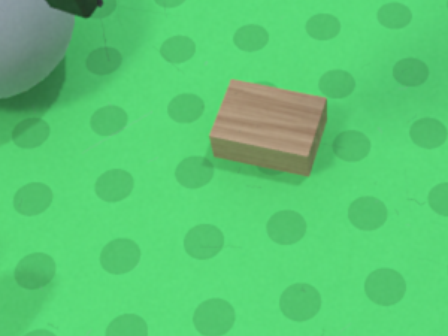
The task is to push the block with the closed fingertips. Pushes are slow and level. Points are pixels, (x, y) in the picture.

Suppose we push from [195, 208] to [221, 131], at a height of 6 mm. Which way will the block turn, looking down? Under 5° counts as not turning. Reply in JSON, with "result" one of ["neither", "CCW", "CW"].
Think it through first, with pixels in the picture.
In the picture, it goes mostly up.
The center of mass is at [269, 127].
The push's line passes left of the center of mass.
Pushing up, left of the center of mass, turns it clockwise.
Answer: {"result": "CW"}
